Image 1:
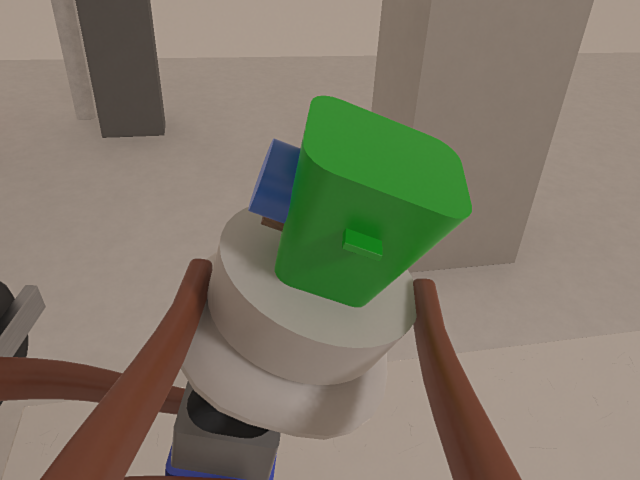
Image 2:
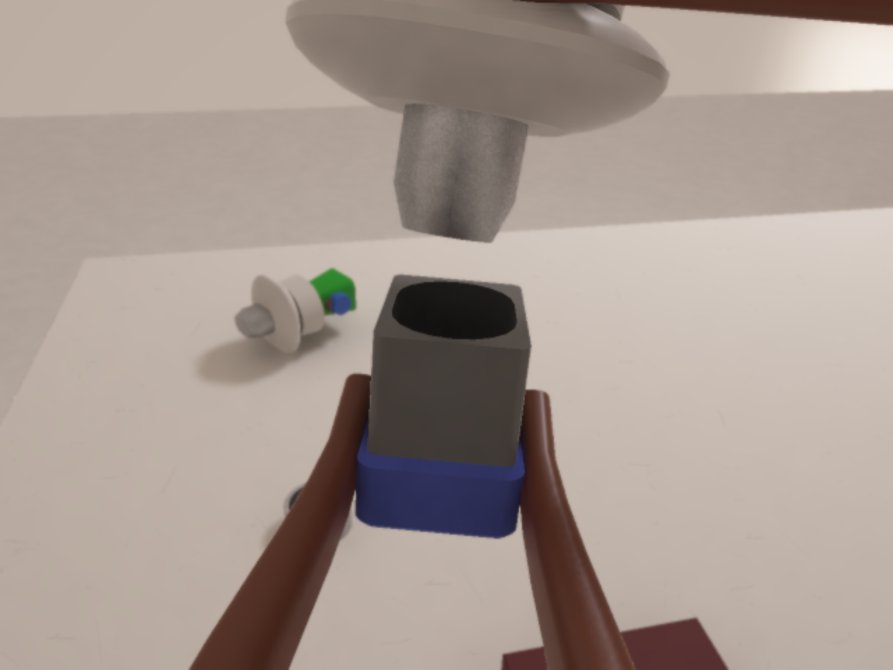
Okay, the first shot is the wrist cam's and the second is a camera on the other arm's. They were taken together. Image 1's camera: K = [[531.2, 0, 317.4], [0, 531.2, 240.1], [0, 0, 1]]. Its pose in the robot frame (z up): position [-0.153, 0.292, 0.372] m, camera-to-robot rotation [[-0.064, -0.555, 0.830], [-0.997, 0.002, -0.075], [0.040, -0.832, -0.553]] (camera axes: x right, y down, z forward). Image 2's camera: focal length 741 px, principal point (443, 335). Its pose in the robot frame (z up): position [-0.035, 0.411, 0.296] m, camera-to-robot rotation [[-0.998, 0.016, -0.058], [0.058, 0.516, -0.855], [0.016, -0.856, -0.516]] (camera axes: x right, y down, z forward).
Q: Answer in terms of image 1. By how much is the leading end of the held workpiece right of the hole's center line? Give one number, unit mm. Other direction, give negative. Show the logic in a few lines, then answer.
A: Tip at (258, 382), hole at (233, 407)
Gap along the axis ≈ 10.7 mm
Pushed straight in, it lands at (253, 403)
Its miss has a component of 19.2 px right
Scale that way ≈ 3.25 px/mm
Offset = 19.2 / 3.25 = 5.9 mm
Answer: 5.9
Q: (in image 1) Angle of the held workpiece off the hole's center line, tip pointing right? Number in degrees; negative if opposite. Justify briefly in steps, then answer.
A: Tip at (258, 382)
50 mm back along its center line: (319, 275)
If it were straight, that would be at (286, 255)
The difference has a component of 35.5 px right
At about 4.14 px/mm, that's 35.5 / 4.14 = 8.6 mm
Its back end leans asin(8.6 / 50) = 10° that way, so its tip points left
Answer: -10
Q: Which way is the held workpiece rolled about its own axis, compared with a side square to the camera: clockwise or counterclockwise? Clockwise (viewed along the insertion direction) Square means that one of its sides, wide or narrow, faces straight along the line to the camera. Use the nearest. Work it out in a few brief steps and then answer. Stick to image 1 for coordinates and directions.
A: Across its tip, its midline runs from (225, 373) to (290, 392)
Square to the camera, that would run from (228, 365) to (287, 400)
So it's rolled about 17° counterclockwise
Answer: counterclockwise
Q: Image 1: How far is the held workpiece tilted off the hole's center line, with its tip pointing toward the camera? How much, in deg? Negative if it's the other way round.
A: -4
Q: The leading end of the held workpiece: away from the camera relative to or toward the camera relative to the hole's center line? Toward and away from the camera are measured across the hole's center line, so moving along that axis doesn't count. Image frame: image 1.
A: away
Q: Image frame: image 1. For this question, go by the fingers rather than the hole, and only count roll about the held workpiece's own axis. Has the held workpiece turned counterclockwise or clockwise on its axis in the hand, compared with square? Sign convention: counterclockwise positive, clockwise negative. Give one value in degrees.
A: -1
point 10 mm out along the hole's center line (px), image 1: (236, 386)
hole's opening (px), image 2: (455, 307)
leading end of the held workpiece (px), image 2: (447, 233)
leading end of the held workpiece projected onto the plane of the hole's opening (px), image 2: (442, 294)
